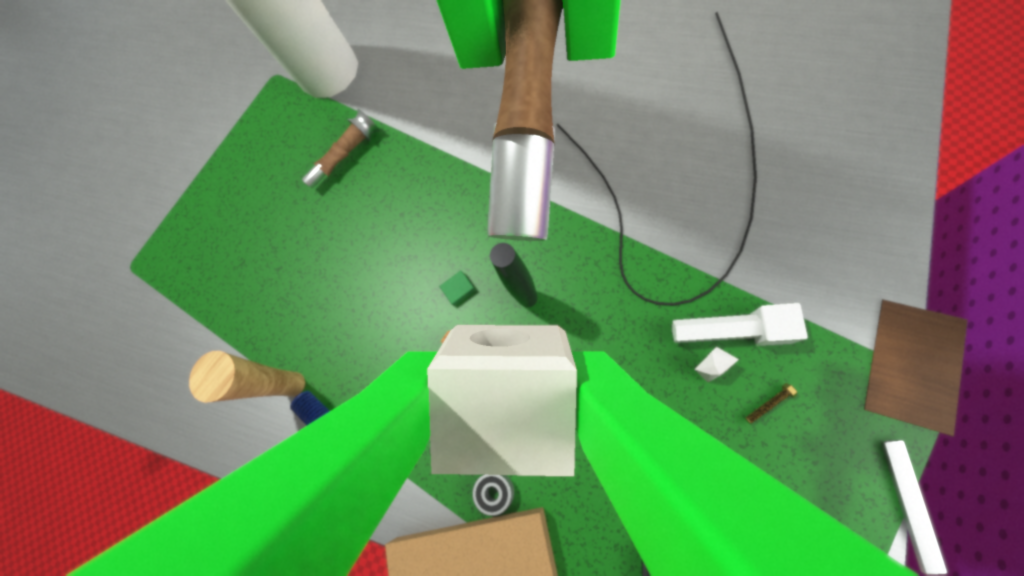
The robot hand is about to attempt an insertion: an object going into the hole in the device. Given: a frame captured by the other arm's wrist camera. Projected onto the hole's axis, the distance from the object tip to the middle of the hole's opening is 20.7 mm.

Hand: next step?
Tilt the object's rear end 4° to the left and 9° nearer to the camera, pivoting on its tip. Shift the object 4 mm to the left and 1 mm nearer to the camera. Then guide it straight in.
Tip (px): (516, 238)
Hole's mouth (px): (500, 337)
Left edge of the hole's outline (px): (469, 337)
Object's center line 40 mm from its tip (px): (530, 38)
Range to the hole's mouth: 9.5 cm
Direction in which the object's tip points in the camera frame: [-0.07, 1.00, 0.03]
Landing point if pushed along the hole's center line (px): (516, 335)
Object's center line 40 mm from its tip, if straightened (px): (516, 24)
